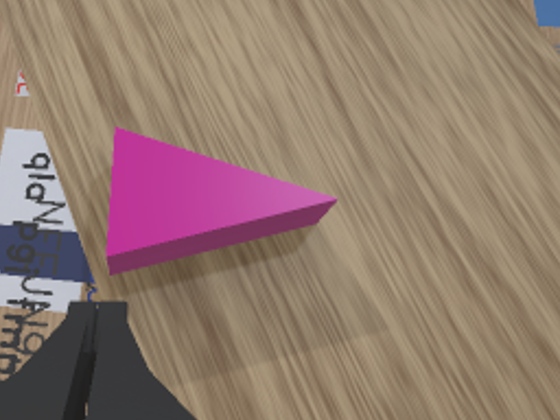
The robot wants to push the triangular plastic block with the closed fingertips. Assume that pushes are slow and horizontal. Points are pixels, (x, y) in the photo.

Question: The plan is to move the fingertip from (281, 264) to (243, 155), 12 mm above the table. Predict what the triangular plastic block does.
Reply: It slides, and turns counterclockwise by about 45° (seen from above).
